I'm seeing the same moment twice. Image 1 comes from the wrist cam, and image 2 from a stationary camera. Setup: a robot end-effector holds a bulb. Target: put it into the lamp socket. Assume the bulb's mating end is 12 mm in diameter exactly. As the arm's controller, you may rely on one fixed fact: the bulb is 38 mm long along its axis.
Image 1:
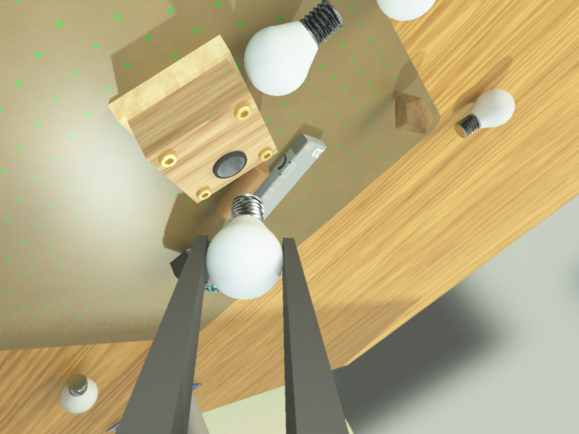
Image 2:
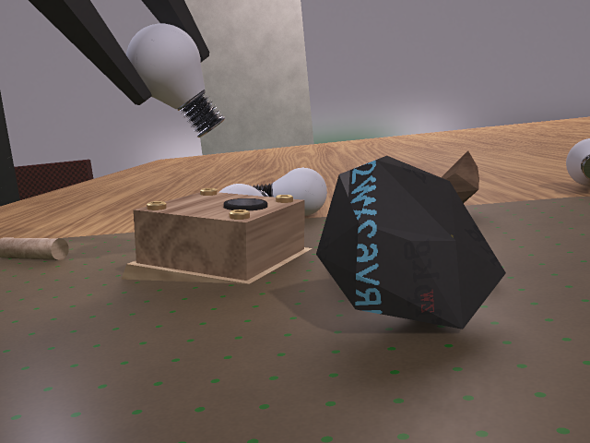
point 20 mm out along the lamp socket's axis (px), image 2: (244, 143)
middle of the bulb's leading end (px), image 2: (211, 128)
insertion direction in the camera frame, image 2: [0.00, 0.97, 0.23]
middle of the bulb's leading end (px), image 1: (247, 205)
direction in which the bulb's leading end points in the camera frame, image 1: [-0.04, -0.67, 0.74]

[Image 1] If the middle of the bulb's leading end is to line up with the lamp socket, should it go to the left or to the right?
right

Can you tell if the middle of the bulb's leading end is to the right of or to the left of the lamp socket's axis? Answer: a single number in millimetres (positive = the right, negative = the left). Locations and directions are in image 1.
-2.3

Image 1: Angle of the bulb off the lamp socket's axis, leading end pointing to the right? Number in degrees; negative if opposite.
+20.9
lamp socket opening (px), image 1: (231, 166)
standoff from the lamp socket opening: 24.8 mm
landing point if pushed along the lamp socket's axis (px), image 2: (213, 199)
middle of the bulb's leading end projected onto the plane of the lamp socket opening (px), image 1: (217, 155)
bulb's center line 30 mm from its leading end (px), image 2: (157, 53)
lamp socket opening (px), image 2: (245, 201)

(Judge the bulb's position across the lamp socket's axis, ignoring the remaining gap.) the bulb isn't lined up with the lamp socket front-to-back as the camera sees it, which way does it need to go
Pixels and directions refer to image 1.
back, away from the camera
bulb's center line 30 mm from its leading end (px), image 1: (244, 268)
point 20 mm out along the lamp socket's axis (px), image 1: (254, 204)

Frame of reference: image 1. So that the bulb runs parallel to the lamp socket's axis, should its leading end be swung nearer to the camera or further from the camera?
nearer

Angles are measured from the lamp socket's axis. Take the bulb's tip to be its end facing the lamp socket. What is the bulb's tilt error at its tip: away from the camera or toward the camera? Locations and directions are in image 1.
The tip is off by 28.6° away from the camera.
